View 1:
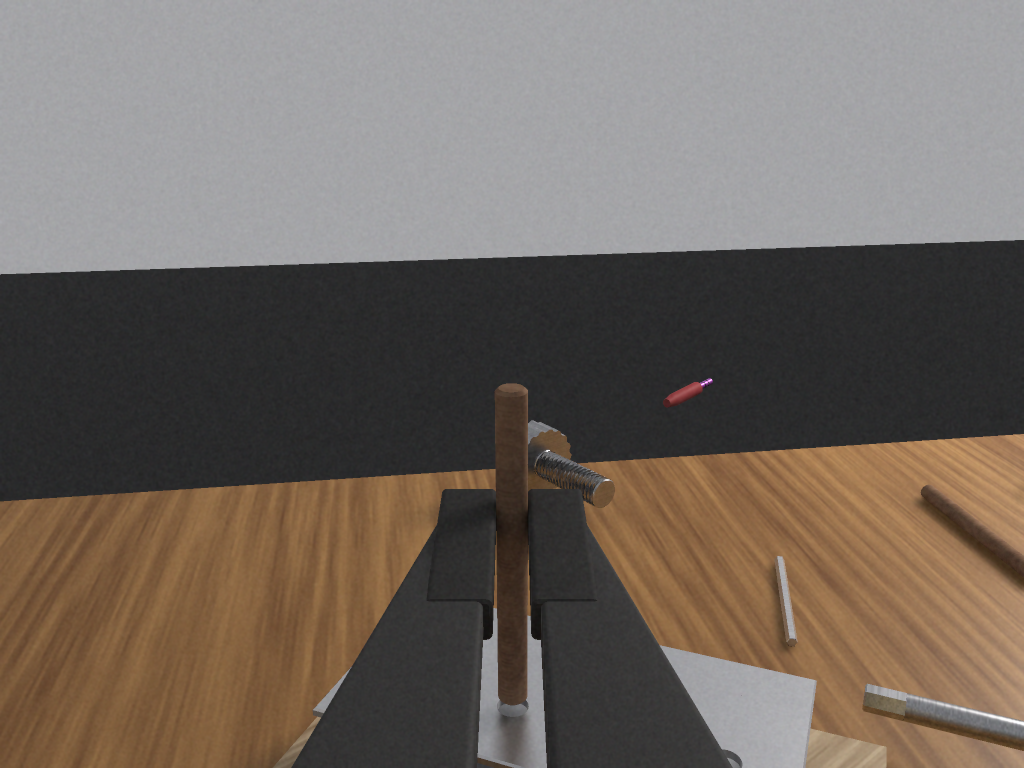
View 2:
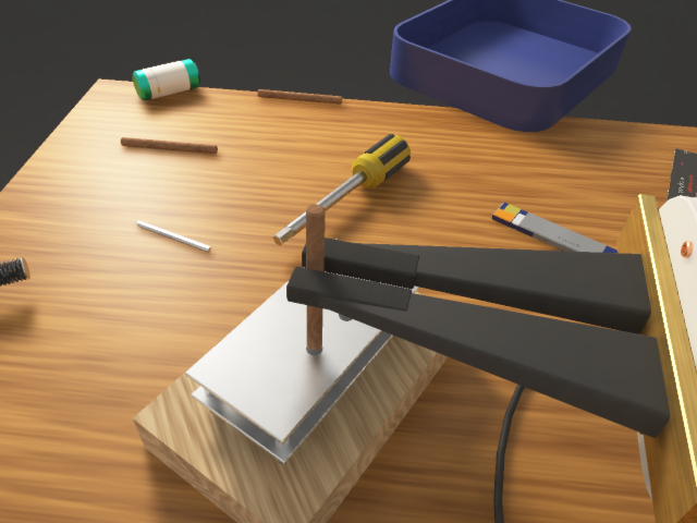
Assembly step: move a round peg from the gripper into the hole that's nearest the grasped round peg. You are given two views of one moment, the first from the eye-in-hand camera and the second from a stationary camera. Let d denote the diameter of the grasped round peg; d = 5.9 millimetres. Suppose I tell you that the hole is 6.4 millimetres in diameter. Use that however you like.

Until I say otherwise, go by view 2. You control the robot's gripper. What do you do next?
It's lined up and straight, so push it straight in.
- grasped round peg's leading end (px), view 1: [512, 697]
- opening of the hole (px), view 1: [512, 706]
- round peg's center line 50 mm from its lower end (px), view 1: [511, 469]
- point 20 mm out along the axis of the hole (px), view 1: [512, 620]
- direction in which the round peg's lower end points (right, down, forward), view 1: [0.00, 0.94, 0.35]
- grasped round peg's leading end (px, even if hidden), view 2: [314, 345]
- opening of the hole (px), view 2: [314, 348]
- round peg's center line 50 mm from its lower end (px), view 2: [315, 247]
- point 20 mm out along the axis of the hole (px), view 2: [314, 313]
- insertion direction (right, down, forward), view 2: [-0.04, 0.72, 0.69]
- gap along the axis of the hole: 2.0 mm
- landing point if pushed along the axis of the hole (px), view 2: [314, 348]
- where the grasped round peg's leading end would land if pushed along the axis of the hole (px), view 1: [512, 705]
